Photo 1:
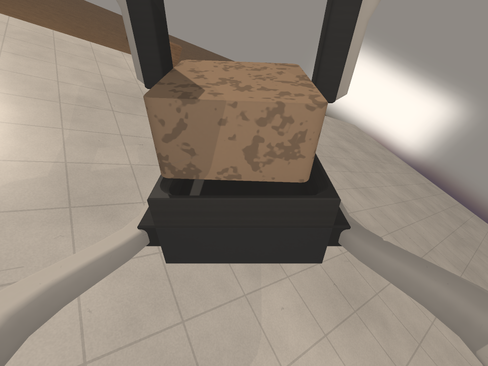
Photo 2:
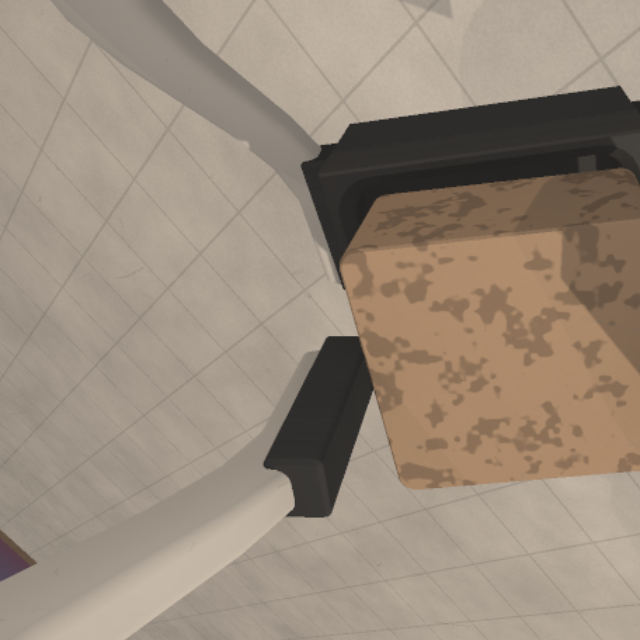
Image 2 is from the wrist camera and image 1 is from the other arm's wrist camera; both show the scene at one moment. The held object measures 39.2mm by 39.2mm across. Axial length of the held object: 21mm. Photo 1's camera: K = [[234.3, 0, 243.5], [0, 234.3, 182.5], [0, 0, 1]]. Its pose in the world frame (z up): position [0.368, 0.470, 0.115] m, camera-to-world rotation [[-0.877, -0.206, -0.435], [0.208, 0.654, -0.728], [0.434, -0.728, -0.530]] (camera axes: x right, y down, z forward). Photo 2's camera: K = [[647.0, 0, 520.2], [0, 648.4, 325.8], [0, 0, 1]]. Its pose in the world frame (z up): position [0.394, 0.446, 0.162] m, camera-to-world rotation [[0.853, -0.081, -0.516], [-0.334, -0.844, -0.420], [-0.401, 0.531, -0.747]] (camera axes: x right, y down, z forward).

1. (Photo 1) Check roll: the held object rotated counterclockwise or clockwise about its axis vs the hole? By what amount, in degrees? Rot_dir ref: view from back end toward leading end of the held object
Clockwise, 1 degree
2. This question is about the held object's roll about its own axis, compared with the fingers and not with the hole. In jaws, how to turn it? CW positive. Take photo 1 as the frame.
+7°
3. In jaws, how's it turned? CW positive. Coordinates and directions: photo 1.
-7°
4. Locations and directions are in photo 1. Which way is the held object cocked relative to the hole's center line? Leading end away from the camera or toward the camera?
Away
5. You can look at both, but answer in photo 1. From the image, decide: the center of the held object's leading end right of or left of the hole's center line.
Left
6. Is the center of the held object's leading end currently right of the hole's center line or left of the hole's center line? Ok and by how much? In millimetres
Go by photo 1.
Left, 2.1 mm
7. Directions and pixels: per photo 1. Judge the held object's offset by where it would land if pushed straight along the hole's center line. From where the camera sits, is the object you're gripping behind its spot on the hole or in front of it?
In front
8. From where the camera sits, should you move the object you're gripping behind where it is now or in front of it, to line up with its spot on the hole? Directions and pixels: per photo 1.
Behind
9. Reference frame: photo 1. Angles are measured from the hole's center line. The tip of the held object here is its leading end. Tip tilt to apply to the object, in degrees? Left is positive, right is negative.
-2°
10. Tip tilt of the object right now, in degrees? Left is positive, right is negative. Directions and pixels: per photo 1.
+2°
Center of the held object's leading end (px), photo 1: [237, 144]
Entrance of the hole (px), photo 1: [243, 153]
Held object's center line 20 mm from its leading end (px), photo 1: [238, 78]
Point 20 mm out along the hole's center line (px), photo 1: [243, 91]
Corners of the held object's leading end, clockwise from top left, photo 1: [188, 118], [289, 121], [310, 183], [158, 178]
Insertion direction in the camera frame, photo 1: [0.00, 0.82, 0.57]
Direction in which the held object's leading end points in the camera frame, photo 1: [-0.03, 0.79, 0.62]
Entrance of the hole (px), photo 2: [505, 295]
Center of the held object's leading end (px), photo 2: [517, 299]
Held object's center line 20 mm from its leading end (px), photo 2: [516, 369]
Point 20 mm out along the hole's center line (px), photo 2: [507, 368]
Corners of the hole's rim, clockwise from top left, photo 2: [346, 193], [626, 155], [635, 379], [408, 407]
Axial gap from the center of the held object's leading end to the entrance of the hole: 4.0 mm
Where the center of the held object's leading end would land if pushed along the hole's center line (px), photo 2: [516, 287]
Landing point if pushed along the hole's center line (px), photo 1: [237, 155]
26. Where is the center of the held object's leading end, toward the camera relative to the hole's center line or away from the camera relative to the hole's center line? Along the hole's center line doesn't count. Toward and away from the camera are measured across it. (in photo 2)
Toward
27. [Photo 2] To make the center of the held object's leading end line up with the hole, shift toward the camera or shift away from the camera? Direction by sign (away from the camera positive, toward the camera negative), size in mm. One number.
1.5
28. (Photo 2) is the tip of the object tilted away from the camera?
yes
